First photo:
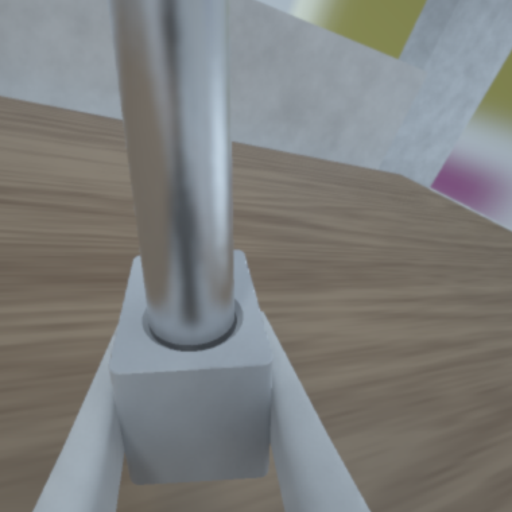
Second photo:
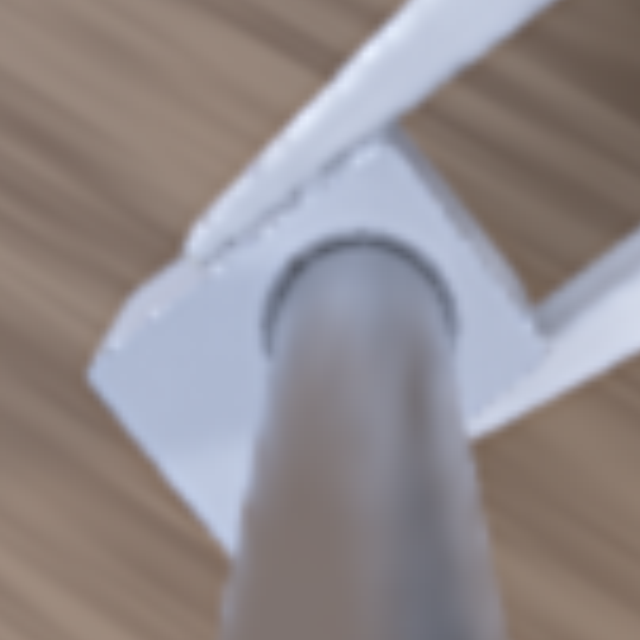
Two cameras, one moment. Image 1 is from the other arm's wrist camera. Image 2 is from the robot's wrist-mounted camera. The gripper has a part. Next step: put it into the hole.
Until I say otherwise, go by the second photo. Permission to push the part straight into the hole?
Yes. It's lined up and straight, so slide it straight in.
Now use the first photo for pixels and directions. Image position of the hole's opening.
(192, 315)
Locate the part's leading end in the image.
(191, 314)
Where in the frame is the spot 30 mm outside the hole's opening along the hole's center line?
(183, 190)
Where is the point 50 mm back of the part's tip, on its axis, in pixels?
(174, 82)
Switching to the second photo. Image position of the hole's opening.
(359, 326)
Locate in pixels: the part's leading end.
(361, 327)
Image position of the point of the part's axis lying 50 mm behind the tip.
(361, 460)
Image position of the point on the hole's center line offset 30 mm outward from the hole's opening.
(359, 397)
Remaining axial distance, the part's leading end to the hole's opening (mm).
0 mm
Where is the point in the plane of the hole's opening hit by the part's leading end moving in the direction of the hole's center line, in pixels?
(361, 327)
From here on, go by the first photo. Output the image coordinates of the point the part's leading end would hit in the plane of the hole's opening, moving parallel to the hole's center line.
(191, 315)
